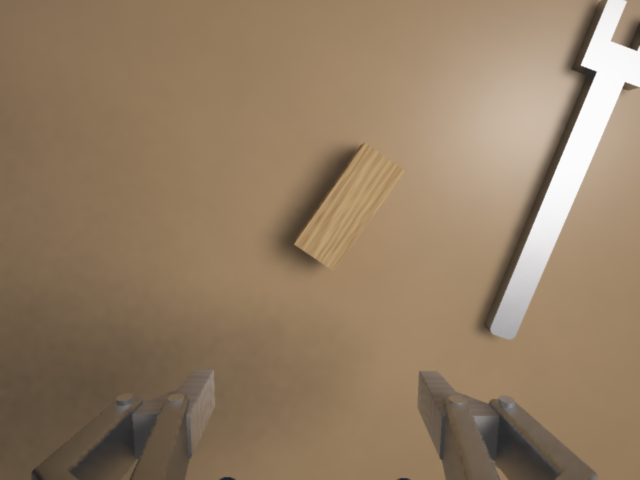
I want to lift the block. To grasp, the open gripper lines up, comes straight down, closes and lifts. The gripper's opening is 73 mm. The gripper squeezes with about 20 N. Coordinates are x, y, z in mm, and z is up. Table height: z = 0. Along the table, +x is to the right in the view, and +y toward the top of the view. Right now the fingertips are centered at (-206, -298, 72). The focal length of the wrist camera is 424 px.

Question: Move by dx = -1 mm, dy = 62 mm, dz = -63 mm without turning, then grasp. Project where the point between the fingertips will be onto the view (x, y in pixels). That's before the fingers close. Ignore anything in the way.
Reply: (314, 204)

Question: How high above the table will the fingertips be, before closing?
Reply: 9 mm

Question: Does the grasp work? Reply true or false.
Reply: true

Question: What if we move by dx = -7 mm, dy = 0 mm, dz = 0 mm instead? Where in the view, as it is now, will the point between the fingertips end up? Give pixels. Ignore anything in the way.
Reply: (296, 389)

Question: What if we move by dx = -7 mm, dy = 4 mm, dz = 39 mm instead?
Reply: (288, 446)

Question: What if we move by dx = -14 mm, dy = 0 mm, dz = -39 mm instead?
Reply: (284, 345)

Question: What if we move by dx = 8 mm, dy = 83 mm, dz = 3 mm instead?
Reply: (339, 151)
